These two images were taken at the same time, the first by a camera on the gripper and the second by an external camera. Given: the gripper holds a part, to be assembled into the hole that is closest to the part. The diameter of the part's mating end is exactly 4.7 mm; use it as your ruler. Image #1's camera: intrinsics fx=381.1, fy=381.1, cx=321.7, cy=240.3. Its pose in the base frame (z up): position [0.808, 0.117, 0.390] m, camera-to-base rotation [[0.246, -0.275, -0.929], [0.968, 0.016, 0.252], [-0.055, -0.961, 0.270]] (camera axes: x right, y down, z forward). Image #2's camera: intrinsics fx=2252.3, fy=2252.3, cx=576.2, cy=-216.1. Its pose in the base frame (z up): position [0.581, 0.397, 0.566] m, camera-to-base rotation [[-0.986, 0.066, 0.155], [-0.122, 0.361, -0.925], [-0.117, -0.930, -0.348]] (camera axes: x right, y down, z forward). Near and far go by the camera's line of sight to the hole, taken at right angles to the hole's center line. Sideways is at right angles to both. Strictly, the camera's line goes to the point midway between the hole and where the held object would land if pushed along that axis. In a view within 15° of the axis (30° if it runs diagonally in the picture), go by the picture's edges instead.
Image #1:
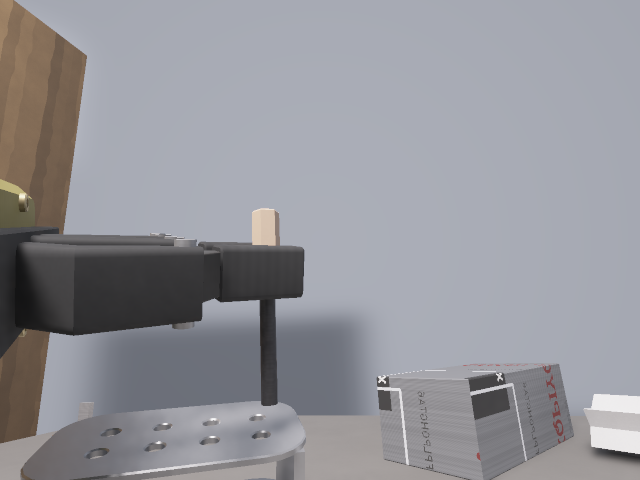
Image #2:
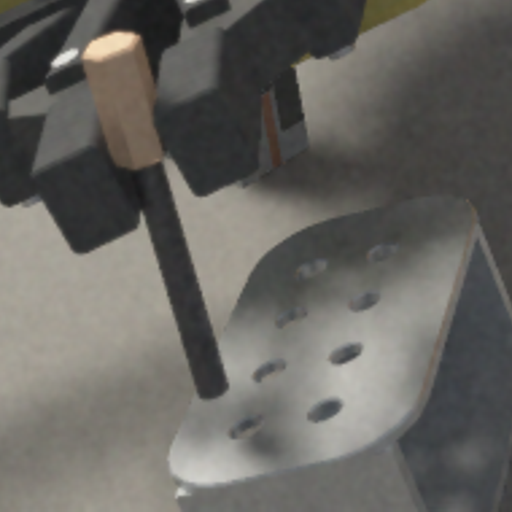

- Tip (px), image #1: (269,403)
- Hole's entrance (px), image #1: (260,434)
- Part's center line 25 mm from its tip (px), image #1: (267,314)
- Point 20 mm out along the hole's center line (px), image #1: (261,363)
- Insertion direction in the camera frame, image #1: [0.00, 1.00, -0.07]
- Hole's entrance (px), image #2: (246,427)
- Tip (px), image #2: (213,390)
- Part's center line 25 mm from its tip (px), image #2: (169,242)
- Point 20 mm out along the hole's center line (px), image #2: (195,315)
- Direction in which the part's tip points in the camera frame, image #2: [0.20, 0.93, 0.32]
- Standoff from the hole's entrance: 9 mm
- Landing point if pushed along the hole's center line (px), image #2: (235,438)
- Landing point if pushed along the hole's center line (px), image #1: (269,435)

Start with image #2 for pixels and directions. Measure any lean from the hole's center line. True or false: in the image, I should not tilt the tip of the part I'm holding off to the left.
True

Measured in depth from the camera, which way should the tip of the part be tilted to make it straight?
Toward the camera

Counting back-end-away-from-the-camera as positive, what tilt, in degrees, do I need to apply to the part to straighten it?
3 degrees

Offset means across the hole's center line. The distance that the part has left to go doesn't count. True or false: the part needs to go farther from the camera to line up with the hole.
True

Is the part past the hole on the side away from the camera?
No

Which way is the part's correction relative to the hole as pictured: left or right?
Right

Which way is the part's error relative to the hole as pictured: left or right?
Left

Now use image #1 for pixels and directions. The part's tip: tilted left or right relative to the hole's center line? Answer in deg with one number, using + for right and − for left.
2

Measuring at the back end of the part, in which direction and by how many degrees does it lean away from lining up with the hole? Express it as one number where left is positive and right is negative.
+2°

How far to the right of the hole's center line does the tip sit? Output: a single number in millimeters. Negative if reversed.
2
